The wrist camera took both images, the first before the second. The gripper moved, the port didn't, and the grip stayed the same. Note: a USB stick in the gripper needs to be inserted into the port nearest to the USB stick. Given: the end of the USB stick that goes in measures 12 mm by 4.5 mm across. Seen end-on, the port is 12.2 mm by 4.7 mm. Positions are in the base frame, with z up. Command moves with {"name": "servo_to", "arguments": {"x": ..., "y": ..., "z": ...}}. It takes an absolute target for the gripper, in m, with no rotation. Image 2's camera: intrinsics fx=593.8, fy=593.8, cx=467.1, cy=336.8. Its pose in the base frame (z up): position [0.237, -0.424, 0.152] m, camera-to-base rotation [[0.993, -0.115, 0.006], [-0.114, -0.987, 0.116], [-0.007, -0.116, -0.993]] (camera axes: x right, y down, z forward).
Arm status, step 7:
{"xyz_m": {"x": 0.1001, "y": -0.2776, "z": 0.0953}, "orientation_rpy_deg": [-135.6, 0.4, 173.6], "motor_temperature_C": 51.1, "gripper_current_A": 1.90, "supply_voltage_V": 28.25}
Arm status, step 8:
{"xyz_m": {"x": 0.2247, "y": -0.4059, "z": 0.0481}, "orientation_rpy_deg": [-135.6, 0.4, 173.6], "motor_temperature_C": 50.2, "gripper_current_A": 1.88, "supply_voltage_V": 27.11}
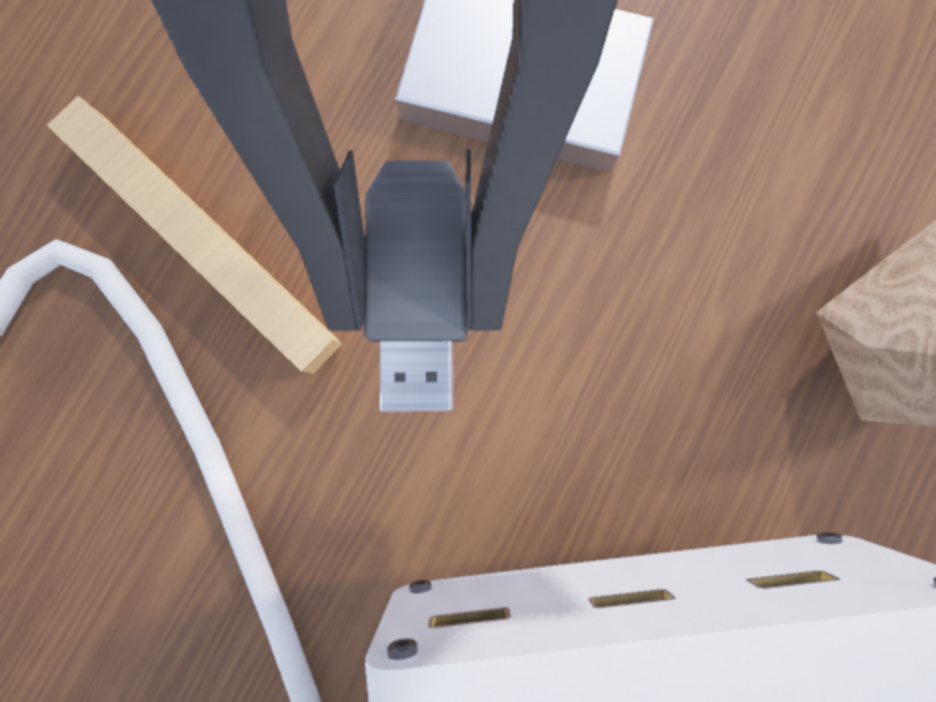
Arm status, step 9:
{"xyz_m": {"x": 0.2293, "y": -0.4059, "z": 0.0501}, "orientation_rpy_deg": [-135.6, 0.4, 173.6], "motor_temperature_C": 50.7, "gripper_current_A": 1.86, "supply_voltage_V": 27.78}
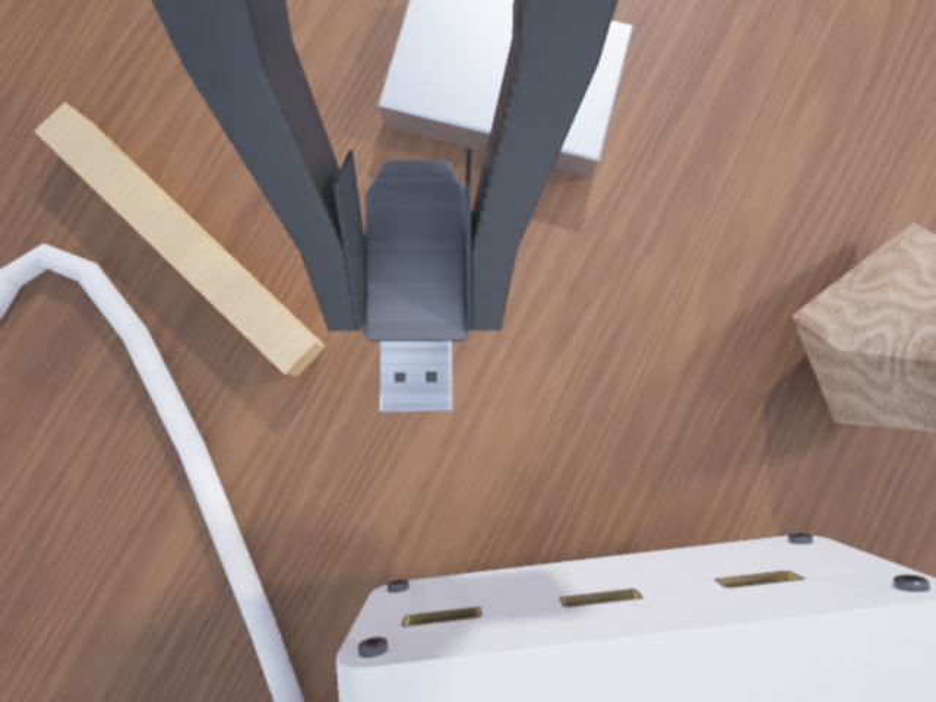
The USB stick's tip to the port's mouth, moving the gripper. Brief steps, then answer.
Now at {"x": 0.2293, "y": -0.4059, "z": 0.0501}
Move by {"x": 0.0004, "y": -0.0347, "z": -0.0026}
x: 0.2293 + 0.0004 = 0.2297
y: -0.4059 - 0.0347 = -0.4406
z: 0.0501 - 0.0026 = 0.0475
=> {"name": "servo_to", "arguments": {"x": 0.2297, "y": -0.4406, "z": 0.0475}}

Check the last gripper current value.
1.86 A

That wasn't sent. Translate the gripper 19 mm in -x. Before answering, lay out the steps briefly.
Now at {"x": 0.2293, "y": -0.4059, "z": 0.0501}
Move by {"x": -0.0190, "y": 0.0000, "z": 0.0000}
x: 0.2293 - 0.0190 = 0.2103
y: -0.4059 + 0.0000 = -0.4059
z: 0.0501 + 0.0000 = 0.0501
=> {"name": "servo_to", "arguments": {"x": 0.2103, "y": -0.4059, "z": 0.0501}}
